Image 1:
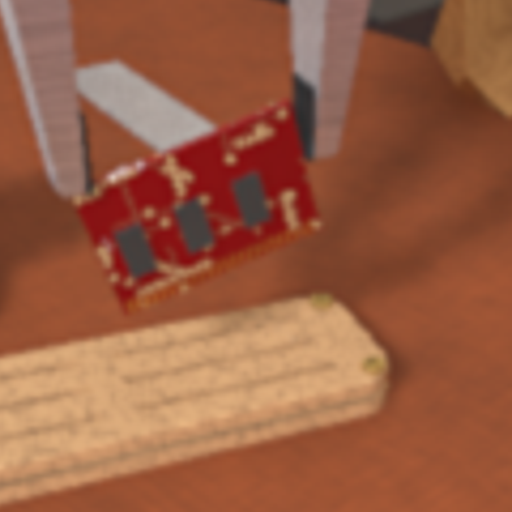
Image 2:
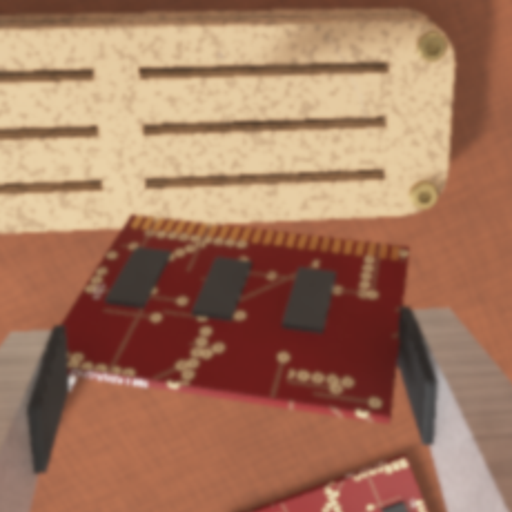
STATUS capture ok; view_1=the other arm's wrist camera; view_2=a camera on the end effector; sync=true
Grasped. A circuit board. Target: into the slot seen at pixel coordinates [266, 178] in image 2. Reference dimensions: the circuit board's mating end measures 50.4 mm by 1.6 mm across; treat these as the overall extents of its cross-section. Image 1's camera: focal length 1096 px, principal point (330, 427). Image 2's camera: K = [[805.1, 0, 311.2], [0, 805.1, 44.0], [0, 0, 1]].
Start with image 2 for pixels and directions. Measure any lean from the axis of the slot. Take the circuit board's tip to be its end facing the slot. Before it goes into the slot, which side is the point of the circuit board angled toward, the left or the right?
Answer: It's angled toward the right.

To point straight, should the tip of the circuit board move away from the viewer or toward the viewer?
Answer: away

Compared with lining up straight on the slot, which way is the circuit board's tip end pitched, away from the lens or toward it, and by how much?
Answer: Toward the lens, 6°

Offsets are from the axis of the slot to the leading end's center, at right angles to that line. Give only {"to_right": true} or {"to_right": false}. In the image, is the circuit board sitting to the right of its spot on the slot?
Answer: {"to_right": false}

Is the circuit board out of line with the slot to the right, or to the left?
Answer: left

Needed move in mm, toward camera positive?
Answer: -4.7 mm

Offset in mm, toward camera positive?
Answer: 4.7 mm
